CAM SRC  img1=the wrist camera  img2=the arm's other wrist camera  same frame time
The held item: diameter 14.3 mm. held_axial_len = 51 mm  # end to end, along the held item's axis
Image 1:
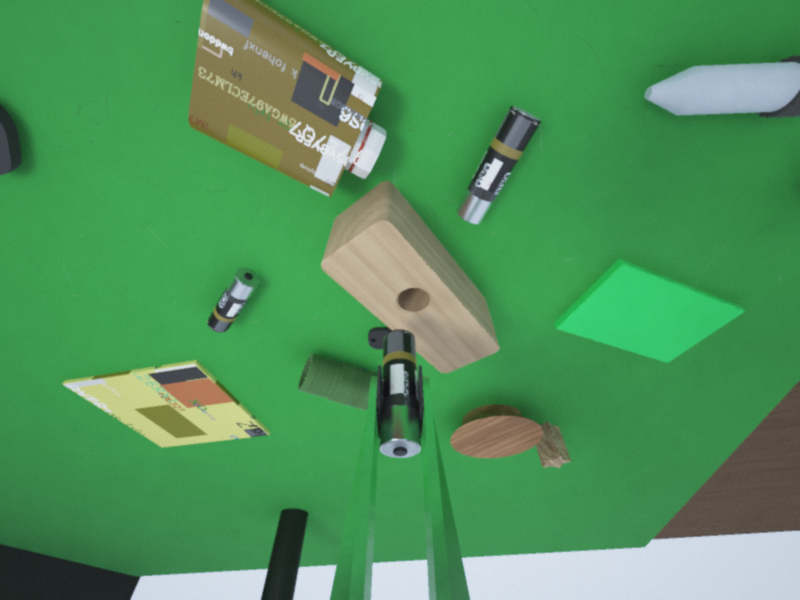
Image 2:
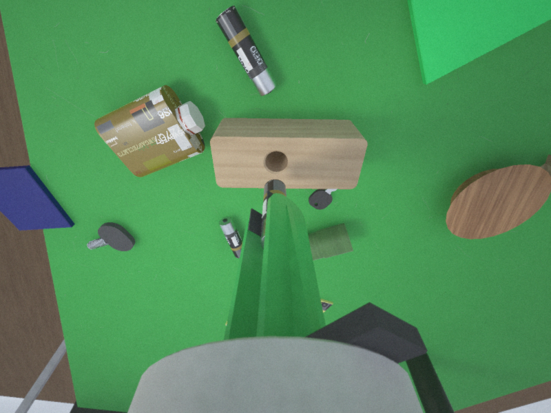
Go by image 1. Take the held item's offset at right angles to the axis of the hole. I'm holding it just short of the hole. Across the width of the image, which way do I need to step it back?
To the right.

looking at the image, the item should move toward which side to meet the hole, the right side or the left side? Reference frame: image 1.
the right side

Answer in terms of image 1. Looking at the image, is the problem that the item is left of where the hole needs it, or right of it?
It's left of it.

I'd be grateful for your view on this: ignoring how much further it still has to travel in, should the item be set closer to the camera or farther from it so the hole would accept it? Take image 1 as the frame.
closer

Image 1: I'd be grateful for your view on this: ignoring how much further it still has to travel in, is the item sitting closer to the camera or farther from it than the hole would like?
farther
